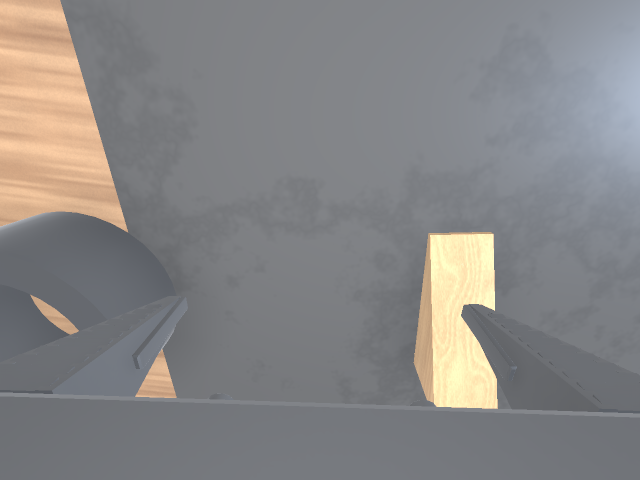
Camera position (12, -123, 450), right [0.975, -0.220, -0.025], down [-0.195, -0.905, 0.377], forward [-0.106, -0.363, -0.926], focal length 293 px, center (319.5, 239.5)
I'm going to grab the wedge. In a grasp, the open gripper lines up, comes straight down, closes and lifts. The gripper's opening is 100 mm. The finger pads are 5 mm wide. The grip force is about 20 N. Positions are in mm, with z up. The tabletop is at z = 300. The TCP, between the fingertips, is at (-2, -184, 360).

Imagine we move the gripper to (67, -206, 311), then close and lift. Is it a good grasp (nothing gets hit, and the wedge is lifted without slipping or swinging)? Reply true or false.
false

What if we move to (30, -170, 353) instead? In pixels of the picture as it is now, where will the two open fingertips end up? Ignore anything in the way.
(263, 242) and (543, 248)

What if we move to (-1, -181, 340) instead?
(209, 268) and (444, 274)

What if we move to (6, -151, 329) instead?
(209, 191) and (448, 196)

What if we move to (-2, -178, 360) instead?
(181, 287) and (460, 295)

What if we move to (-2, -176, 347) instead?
(194, 265) and (446, 272)

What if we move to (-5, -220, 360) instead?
(213, 375) and (457, 383)

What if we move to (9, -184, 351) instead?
(224, 283) and (480, 289)
